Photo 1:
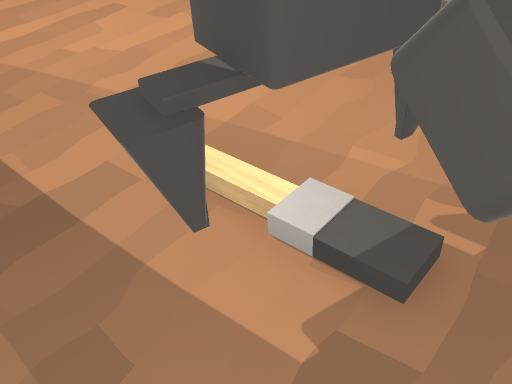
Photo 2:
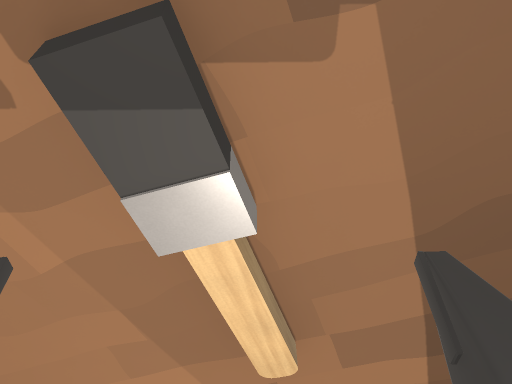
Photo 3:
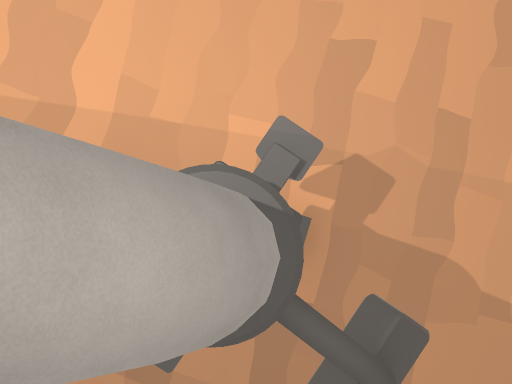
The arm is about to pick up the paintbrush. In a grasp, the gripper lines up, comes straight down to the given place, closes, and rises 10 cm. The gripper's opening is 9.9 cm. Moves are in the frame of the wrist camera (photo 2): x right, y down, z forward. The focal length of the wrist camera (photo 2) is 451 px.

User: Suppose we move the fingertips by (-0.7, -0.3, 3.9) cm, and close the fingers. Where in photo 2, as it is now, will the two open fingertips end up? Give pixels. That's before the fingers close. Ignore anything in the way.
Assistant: (52, 233) and (351, 229)

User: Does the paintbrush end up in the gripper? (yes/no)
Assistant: yes
